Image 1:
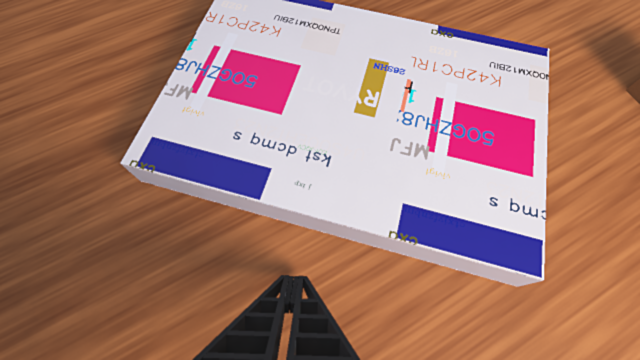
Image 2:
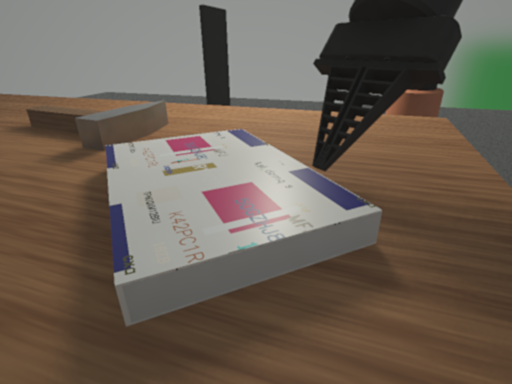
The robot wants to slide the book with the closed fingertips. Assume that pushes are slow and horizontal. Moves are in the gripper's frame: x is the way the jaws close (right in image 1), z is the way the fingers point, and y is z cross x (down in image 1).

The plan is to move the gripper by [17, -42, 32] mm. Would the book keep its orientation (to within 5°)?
Yes.

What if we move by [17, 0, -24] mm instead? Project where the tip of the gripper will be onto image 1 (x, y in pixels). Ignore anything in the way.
[336, 314]

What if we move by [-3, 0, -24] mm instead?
[279, 314]
